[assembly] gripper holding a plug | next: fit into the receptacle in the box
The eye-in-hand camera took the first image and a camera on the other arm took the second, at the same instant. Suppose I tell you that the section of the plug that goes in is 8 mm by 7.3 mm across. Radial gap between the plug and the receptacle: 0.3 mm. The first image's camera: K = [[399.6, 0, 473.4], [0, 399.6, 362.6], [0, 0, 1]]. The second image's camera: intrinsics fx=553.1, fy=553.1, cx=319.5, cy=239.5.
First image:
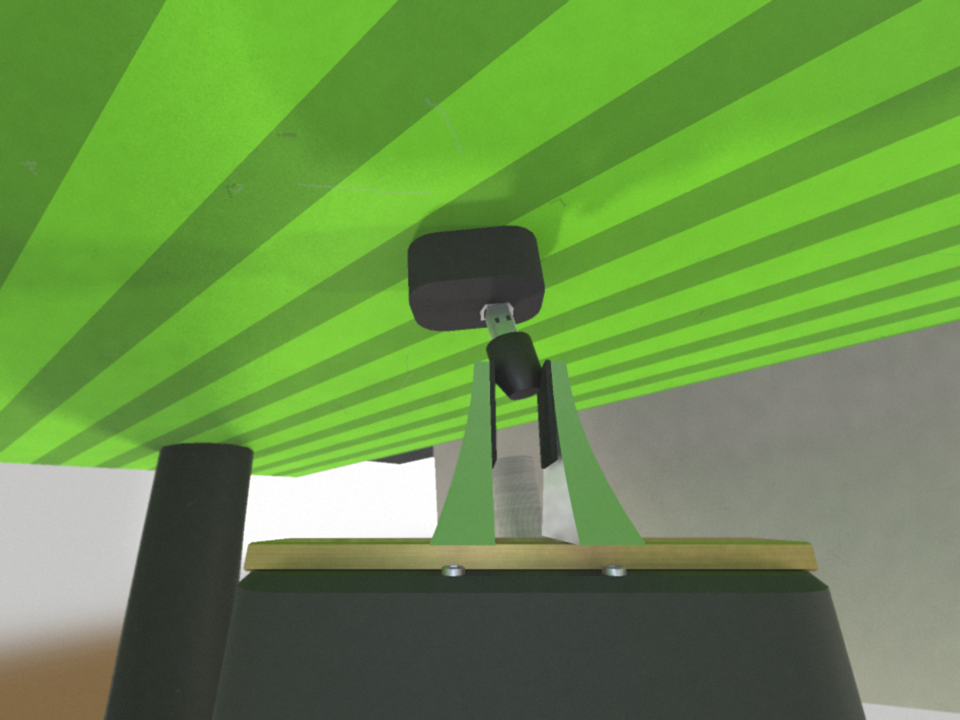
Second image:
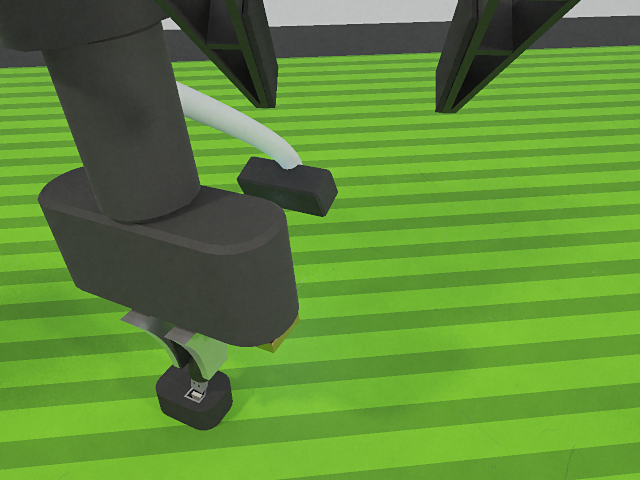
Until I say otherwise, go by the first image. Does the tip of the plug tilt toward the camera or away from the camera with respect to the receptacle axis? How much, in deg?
Away, 2°

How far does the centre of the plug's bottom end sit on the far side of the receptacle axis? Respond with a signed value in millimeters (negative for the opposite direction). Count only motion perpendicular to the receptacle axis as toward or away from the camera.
-4.0

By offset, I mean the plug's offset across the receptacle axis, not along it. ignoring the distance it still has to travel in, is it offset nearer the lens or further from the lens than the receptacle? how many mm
nearer the lens, 4.0 mm
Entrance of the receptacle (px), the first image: (496, 311)
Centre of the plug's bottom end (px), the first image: (497, 310)
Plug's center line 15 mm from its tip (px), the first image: (510, 351)
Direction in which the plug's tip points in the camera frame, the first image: [-0.24, -0.88, 0.42]
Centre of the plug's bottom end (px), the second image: (200, 386)
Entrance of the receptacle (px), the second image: (196, 393)
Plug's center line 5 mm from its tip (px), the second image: (200, 381)
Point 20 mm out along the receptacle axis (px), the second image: (192, 370)
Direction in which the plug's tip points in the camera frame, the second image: [-0.16, 0.78, 0.60]
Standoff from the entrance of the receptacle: 1.9 mm
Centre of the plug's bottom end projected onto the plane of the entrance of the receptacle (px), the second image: (200, 388)
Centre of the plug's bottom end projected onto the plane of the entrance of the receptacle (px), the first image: (496, 305)
